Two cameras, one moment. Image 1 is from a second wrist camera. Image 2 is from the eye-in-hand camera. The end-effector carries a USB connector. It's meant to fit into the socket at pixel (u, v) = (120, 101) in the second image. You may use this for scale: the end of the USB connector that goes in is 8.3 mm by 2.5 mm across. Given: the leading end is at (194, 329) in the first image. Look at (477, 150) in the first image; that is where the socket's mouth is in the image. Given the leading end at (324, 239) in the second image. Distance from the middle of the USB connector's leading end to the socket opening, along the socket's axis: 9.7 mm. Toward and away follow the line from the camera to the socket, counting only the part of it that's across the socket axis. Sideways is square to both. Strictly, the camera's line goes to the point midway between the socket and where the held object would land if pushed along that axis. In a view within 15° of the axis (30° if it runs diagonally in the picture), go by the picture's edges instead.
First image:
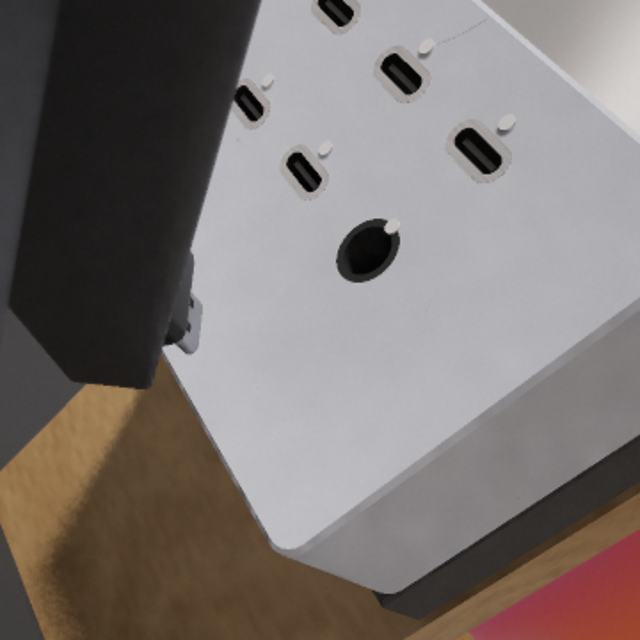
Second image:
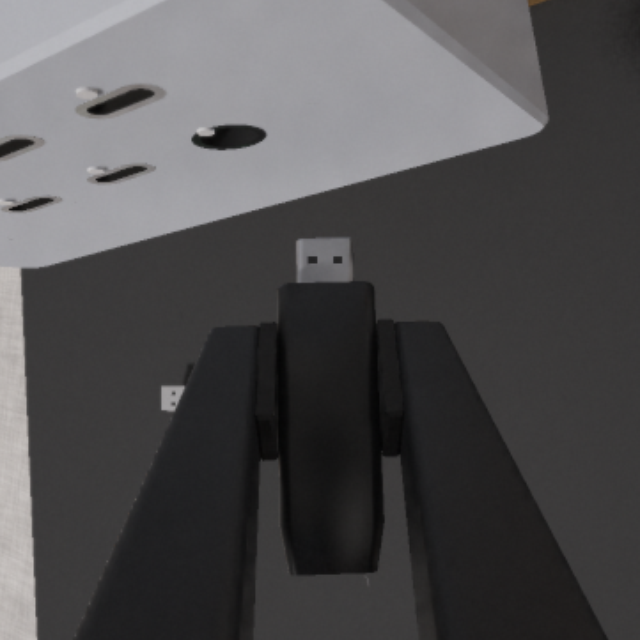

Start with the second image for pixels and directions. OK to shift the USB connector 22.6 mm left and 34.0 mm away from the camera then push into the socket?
Not yet. That move goes the wrong way. Tilt the USB connector's back end 5° right and 3° away from the camera, pivoting on its leading end. Turn it 33° counterclockwise, as seen from its back end. Move the USB connector 22.6 mm left and 34.0 mm toward the camera. Then slide it straight in.
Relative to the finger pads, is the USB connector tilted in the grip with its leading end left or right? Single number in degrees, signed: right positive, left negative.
0
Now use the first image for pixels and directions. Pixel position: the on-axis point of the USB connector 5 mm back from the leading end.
(176, 310)
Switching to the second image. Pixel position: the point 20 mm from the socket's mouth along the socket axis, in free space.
(132, 298)
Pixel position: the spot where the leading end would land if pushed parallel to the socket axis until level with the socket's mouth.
(317, 176)
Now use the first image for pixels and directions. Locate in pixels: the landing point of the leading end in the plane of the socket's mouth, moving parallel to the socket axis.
(228, 355)
